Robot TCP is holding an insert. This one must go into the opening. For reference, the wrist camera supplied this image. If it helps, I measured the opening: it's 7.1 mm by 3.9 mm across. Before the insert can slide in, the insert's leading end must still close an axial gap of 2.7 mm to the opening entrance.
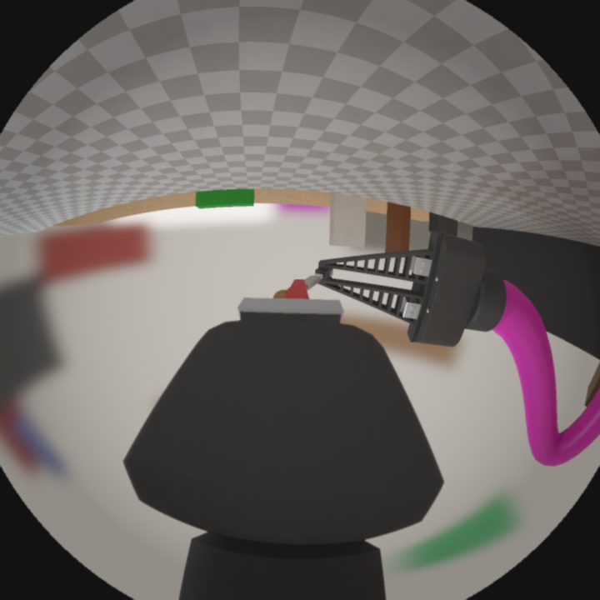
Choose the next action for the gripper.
It's lined up and straight, so guide it straight in.
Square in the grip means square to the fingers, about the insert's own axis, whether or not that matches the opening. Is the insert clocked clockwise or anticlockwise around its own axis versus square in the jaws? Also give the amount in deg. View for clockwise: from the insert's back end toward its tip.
Unclear from this view: probably between 18 degrees clockwise and 18 degrees anticlockwise. A closer look or another angle would help.
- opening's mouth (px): x=320, y=274
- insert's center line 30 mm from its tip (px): x=307, y=283
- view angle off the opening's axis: 25 degrees
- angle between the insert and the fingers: 25 degrees
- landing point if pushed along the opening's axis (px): x=320, y=274
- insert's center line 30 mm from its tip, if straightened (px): x=307, y=283
